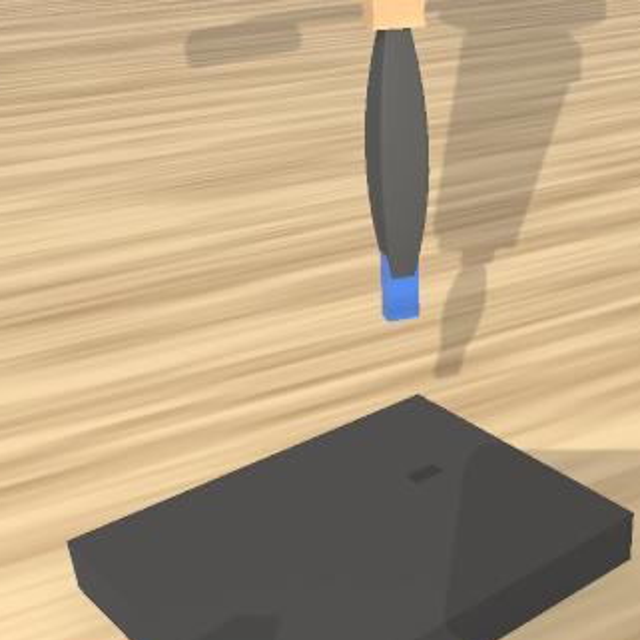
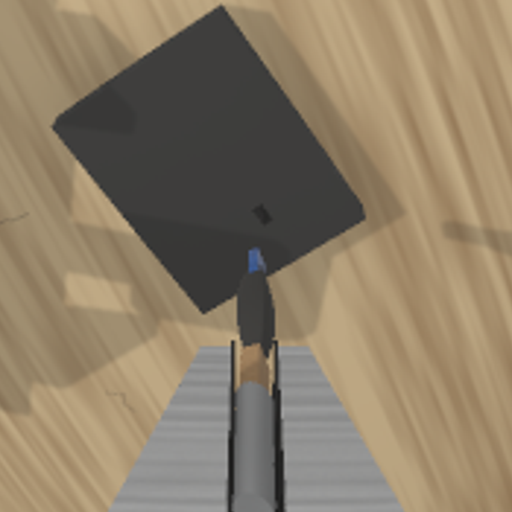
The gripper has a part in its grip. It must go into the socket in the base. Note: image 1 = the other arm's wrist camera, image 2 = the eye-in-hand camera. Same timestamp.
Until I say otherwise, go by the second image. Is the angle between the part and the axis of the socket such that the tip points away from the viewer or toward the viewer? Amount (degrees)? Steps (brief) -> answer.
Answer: Tip at [256, 257]
50 mm back along its center line: [255, 406]
If it were straight, that would be at [259, 399]
The difference has a component of 7.2 px away from the viewer
At about 4.8 px/mm, that's 7.2 / 4.8 = 1.5 mm
Its tail end leans asin(1.5 / 50) = 2° that way, so its tip points toward the viewer
Final answer: toward, 2°
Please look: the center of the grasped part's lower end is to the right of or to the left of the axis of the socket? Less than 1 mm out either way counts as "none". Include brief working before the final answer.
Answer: Tip at [256, 257], socket at [262, 215]
Gap along the axis ≈ 26.1 mm
Pushed straight in, it lands at [255, 206]
Its miss has a component of 6.5 px to the left
Scale that way ≈ 4.22 px/mm
Offset = 6.5 / 4.22 = 1.5 mm
Final answer: left
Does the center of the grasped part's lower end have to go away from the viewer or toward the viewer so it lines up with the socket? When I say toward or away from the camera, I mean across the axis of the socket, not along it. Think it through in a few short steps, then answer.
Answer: The second image: tip at [256, 257], socket at [262, 215]
The first image: tip at [400, 316], socket at [425, 473]
Let g be the gap along the axis, d the offset away from the second image's camera, and s the offset to the right in the second image
s ≈ -1.5 mm
In the second image it looks 9.0 mm out along the axis: 0.43 g + 0.9 d + 0.01 s = 9.0
In the first image it looks 21.1 mm out along the axis: 0.84 g + 0.05 d + 0.53 s = 21.1
Solving: g = 26.2 mm, d = -2.5 mm
Final answer: away
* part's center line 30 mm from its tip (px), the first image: [395, 85]
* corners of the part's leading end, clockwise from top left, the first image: [382, 316], [413, 310], [419, 316], [388, 322]
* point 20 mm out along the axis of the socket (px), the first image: [419, 351]
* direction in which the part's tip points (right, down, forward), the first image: [-0.03, 0.84, 0.55]
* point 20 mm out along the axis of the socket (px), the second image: [263, 254]
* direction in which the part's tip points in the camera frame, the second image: [0.01, -0.45, 0.89]
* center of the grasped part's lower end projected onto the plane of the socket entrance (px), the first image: [410, 480]
